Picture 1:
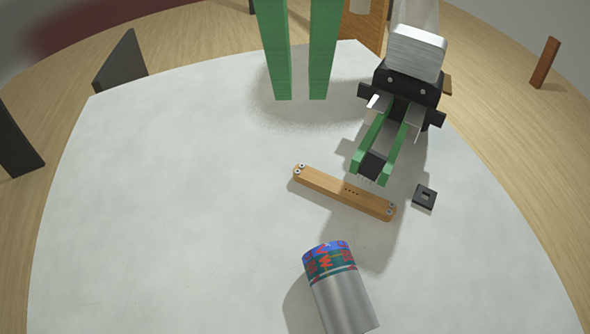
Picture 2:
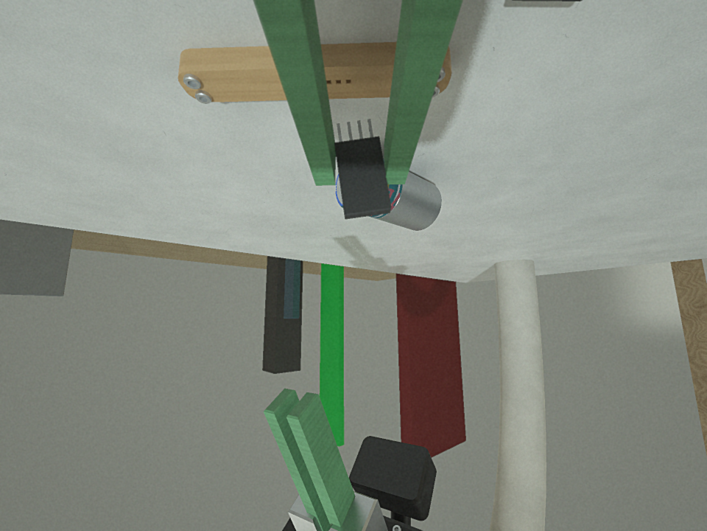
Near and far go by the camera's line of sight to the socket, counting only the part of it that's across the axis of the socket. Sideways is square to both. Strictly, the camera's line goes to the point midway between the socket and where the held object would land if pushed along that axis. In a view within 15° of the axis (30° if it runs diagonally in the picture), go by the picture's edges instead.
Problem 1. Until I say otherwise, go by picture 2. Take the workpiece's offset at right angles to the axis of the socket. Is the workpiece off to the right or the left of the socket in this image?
The right

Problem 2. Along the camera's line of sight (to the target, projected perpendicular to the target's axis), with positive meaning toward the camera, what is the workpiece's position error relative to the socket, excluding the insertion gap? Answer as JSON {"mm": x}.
{"mm": 1.9}

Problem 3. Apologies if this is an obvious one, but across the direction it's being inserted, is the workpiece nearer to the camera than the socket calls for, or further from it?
nearer

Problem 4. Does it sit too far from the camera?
No.

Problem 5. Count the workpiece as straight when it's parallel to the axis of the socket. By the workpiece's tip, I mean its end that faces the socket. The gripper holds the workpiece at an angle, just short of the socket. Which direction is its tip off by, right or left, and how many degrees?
Left, 8 degrees

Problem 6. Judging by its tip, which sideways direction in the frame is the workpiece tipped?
Left

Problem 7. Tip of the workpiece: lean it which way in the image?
Right
